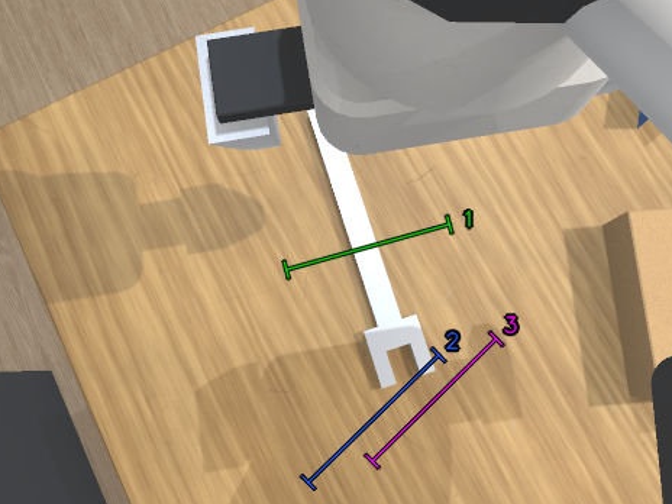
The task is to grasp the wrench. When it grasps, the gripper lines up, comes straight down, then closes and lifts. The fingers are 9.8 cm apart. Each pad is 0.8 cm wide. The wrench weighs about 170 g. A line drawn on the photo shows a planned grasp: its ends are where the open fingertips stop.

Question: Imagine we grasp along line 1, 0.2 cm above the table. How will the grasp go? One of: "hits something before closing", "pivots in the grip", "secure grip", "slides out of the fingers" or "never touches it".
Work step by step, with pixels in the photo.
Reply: Open fingertips: (286, 269) and (449, 224)
Way in: clear.
The fingers overlap it by 0.6 cm from their tips.
Width at the pads: 1.4 cm
Once gripped, the pads press on it head-on.
Weight: about 170 g
Center of mass: (365, 249), 0.2 cm horizontally from the middle of where it's gripped
The pads can hold that.
Answer: secure grip
